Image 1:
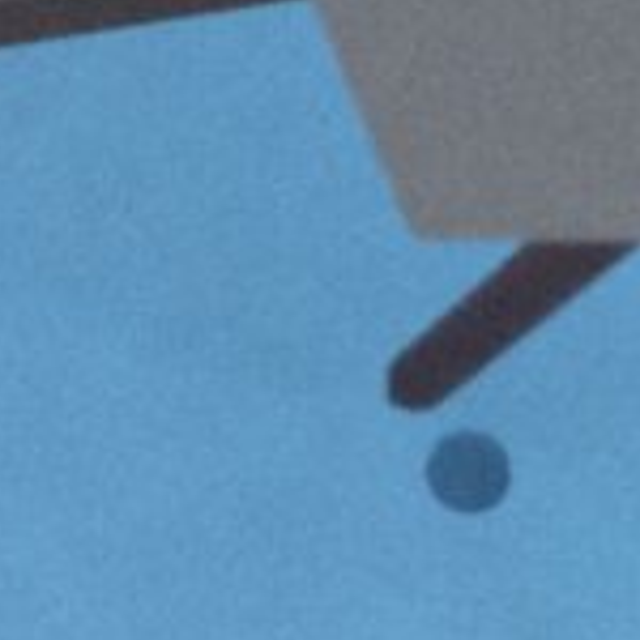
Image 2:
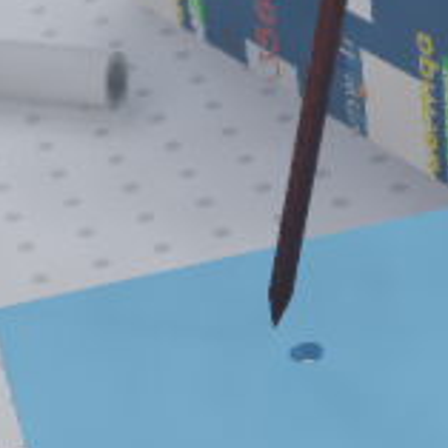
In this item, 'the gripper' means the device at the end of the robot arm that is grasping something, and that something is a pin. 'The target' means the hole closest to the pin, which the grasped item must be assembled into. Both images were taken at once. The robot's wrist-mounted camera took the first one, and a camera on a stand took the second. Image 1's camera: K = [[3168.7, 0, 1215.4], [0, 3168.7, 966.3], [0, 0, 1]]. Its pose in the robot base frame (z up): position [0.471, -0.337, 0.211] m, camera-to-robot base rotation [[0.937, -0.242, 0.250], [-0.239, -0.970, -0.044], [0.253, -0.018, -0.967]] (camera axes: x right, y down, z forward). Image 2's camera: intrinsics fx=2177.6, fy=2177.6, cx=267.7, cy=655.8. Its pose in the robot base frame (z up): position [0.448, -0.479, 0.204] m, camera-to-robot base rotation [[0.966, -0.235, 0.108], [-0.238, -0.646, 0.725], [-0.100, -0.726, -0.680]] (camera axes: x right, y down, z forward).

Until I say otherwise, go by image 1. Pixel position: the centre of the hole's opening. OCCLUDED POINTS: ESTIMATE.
(468, 471)
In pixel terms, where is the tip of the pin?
(392, 401)
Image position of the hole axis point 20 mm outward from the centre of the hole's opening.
(484, 363)
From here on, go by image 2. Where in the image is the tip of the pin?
(274, 326)
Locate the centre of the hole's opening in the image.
(306, 352)
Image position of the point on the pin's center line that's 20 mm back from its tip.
(310, 128)
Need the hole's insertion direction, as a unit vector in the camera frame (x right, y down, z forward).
[0.10, 0.73, 0.68]
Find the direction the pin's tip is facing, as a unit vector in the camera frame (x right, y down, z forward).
[-0.15, 0.75, 0.64]
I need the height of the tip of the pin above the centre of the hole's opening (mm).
2
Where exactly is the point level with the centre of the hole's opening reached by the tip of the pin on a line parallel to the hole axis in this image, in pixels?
(276, 341)
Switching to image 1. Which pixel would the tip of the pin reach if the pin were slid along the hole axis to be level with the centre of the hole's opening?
(392, 410)
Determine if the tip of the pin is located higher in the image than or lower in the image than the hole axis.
Higher
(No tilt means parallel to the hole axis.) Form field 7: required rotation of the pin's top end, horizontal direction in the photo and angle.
Left, 15°
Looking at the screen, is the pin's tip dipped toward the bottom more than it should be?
Yes
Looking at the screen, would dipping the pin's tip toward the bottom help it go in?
No
